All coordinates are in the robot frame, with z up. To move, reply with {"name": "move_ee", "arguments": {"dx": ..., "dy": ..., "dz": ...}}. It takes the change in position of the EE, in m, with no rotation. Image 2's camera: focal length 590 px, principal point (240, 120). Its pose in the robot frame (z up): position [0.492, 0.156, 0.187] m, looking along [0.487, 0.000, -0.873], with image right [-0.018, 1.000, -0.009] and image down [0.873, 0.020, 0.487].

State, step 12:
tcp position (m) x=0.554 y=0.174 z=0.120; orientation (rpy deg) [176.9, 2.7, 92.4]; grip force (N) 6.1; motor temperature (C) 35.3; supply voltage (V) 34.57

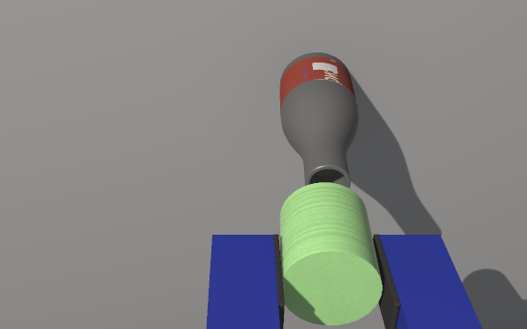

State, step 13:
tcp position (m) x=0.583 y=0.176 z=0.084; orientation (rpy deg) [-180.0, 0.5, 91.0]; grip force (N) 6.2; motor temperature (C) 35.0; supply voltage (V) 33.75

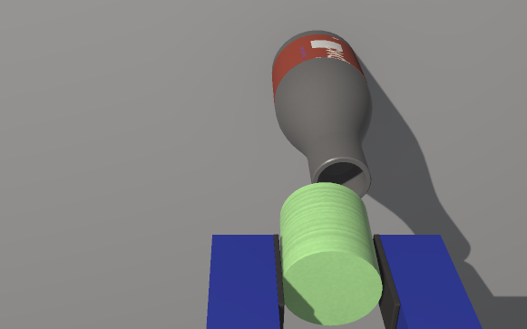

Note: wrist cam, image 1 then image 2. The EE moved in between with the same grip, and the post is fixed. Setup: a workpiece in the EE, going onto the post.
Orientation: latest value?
[-180.0, 0.5, 91.0]
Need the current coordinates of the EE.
x=0.583 y=0.176 z=0.084
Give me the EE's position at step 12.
x=0.554 y=0.174 z=0.120
